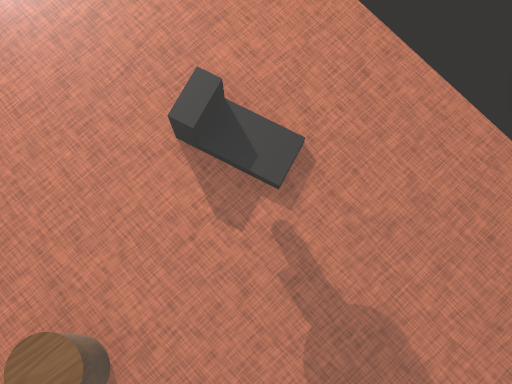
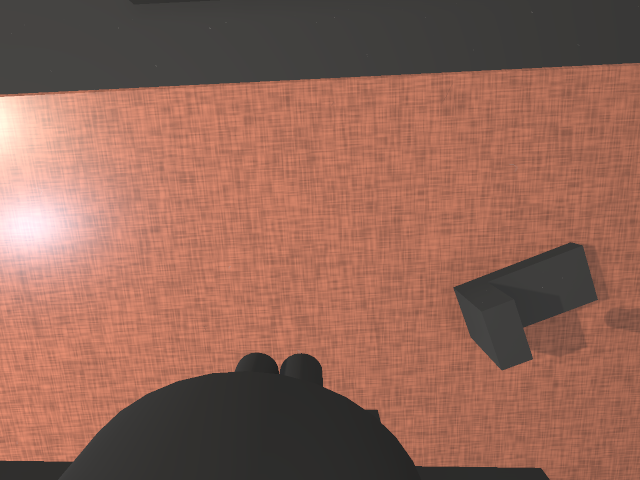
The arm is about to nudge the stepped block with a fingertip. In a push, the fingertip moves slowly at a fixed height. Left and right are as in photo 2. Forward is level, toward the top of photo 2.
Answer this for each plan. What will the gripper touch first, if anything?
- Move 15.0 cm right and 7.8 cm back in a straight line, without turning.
Nothing
